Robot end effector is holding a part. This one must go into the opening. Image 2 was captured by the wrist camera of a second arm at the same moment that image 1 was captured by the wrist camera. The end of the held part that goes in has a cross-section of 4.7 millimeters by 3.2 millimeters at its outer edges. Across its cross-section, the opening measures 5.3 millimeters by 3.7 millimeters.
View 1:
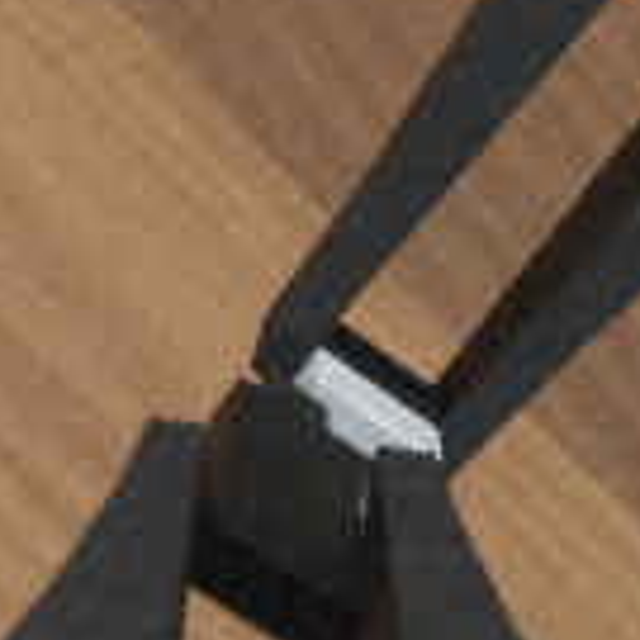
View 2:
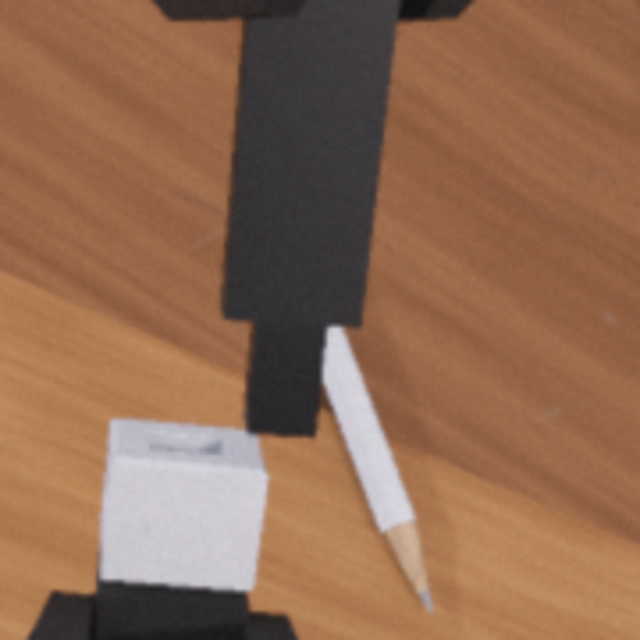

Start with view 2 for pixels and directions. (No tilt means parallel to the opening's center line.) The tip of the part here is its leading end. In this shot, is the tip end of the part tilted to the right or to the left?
It's tilted to the right.
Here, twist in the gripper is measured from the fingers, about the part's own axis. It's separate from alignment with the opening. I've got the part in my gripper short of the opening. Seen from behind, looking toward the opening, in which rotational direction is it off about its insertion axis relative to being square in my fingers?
Clockwise
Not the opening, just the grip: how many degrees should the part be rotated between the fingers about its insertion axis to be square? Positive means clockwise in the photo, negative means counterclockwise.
-27°
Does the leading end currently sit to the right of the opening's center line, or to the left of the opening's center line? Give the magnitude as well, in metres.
0.006 m right
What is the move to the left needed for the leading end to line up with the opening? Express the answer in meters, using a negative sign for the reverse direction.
0.006
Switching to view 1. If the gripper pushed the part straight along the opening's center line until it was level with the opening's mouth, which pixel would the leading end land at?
(287, 397)
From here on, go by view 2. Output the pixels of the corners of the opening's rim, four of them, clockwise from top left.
(148, 431), (223, 438), (227, 455), (150, 448)
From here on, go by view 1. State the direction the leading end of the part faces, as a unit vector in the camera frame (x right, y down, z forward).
[-0.04, -0.29, 0.96]
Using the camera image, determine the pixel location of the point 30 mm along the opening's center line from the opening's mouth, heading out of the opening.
(329, 610)
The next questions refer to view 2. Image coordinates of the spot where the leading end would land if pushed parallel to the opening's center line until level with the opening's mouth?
(274, 460)
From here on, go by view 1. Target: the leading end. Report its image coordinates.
(285, 404)
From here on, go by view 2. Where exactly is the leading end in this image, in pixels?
(278, 429)
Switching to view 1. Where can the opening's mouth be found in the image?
(340, 469)
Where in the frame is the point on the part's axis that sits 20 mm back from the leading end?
(281, 490)
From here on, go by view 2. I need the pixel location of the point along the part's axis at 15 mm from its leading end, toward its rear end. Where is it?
(300, 205)
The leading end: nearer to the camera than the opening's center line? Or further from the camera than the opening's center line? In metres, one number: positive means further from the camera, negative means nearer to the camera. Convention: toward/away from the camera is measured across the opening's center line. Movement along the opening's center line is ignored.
-0.001
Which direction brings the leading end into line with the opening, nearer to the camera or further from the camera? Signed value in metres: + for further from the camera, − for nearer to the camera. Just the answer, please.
0.001
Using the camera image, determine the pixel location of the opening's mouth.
(187, 443)
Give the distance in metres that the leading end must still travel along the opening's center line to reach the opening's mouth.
0.002 m
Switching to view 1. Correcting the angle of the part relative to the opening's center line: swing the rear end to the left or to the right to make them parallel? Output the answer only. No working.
left
